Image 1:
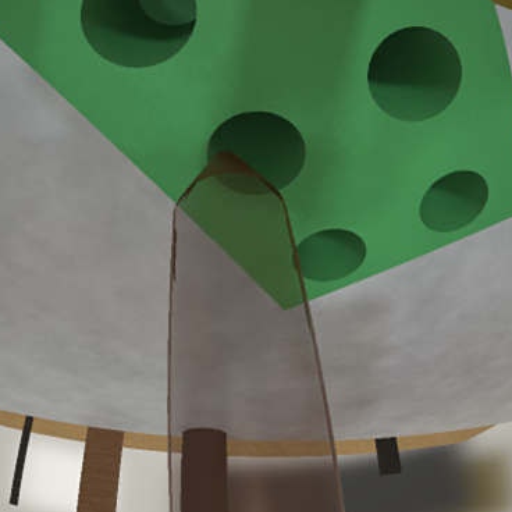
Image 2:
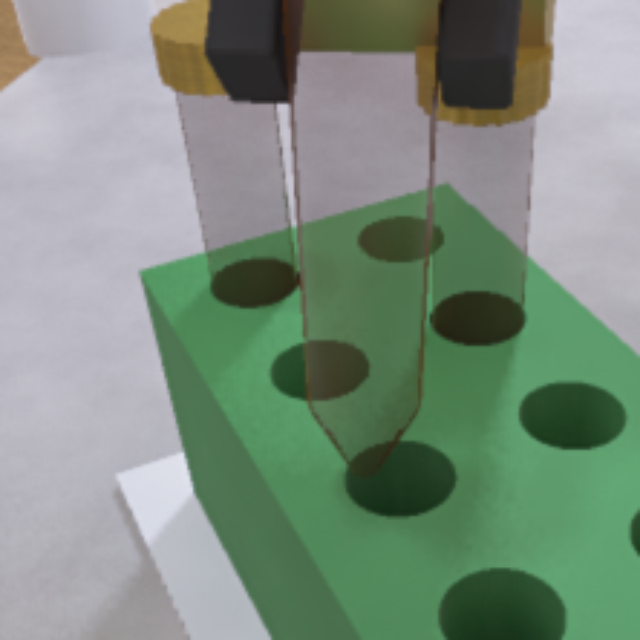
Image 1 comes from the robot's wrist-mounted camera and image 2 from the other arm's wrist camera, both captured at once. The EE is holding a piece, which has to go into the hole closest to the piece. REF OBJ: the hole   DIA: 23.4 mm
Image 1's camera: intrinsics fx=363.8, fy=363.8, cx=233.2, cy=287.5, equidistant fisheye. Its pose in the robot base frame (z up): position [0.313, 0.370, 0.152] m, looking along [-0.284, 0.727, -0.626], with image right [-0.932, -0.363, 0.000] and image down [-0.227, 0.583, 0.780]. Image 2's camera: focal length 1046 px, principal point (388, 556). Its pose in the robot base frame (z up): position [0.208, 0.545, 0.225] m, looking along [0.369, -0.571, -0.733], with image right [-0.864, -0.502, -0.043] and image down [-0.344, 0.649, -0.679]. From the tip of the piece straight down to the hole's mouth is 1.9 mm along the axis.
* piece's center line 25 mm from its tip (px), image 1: (232, 238)
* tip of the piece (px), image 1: (224, 159)
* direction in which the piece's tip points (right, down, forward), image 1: [-0.07, -0.82, 0.57]
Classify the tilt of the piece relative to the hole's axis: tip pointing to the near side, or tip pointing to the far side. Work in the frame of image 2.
far side
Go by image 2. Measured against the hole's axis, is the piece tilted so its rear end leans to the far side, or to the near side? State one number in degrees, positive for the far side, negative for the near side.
-5
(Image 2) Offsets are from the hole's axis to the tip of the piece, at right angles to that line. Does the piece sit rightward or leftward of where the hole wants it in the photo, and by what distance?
Leftward, 7 mm
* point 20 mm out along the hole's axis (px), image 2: (396, 401)
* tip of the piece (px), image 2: (364, 468)
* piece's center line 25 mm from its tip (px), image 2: (364, 377)
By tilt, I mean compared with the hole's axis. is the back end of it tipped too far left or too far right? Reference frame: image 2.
right
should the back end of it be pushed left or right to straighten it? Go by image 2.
left
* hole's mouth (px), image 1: (256, 155)
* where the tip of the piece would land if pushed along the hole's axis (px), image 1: (225, 155)
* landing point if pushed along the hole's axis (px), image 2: (365, 475)
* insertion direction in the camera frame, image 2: [0.04, 0.68, 0.73]
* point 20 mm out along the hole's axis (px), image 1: (261, 208)
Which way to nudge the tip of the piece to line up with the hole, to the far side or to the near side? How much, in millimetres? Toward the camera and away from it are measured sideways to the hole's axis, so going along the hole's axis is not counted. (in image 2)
1 mm to the near side
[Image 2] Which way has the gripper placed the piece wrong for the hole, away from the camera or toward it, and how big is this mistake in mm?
Away from the camera, 1 mm.
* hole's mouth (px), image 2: (400, 477)
